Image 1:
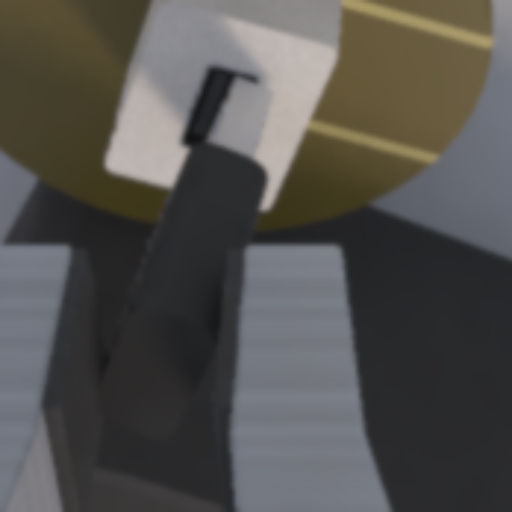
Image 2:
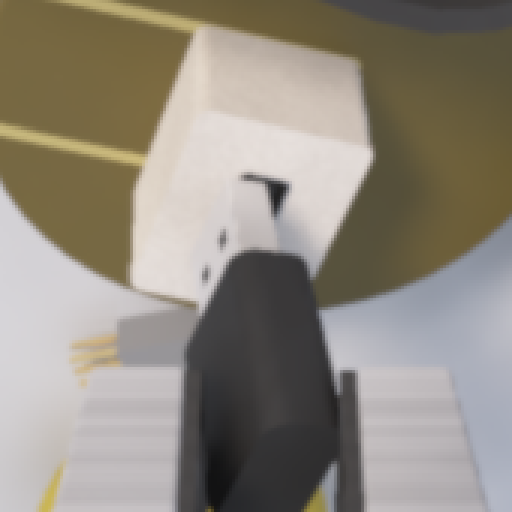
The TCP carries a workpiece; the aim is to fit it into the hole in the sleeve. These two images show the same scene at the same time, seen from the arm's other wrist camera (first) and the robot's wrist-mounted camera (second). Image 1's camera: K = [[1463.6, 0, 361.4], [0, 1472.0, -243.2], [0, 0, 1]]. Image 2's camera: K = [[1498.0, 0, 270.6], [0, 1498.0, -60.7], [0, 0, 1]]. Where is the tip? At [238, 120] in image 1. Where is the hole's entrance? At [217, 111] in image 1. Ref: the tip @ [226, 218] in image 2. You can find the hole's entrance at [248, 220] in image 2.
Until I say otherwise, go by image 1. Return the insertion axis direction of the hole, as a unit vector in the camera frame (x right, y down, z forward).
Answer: [0.05, -0.53, 0.85]
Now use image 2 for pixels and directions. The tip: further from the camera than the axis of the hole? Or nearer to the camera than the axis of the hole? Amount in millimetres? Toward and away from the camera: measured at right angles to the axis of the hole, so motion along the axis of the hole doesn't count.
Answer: Nearer, 0.8 mm
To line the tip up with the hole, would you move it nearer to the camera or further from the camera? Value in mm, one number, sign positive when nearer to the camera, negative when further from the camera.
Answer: -0.8
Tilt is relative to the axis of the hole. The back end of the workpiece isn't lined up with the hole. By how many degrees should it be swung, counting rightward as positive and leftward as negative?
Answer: -6.7°
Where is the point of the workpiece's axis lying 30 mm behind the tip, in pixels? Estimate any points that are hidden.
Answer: [274, 465]
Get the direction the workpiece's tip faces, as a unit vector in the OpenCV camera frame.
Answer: [-0.16, -0.59, 0.79]
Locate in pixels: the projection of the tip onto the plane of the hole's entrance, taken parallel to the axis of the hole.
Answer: [226, 215]
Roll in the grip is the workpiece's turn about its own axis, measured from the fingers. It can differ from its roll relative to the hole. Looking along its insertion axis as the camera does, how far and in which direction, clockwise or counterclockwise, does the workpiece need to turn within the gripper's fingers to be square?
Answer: It needs to turn 20.3° counterclockwise in the fingers.
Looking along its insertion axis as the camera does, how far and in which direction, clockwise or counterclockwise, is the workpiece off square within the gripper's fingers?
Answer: It's 20.3° clockwise off square in the fingers.
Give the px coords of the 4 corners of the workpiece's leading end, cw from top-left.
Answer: [225, 175], [266, 181], [228, 259], [188, 254]
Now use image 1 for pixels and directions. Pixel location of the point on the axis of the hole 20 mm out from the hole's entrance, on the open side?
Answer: [189, 267]
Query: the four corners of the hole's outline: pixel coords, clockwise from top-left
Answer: [209, 63], [257, 77], [224, 157], [178, 144]
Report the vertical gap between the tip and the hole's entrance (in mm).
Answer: 0.4 mm
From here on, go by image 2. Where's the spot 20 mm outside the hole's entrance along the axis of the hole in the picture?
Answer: [256, 371]
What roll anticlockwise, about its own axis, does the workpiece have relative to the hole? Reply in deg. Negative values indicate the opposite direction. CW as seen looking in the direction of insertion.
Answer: -1.4
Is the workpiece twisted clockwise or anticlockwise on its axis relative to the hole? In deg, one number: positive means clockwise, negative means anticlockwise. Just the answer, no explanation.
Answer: 1.4
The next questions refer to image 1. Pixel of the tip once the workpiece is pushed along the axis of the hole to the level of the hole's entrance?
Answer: [239, 117]
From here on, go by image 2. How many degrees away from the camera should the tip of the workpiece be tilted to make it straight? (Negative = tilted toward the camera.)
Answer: 2.8°
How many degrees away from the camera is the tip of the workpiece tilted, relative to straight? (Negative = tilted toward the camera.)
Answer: -2.8°
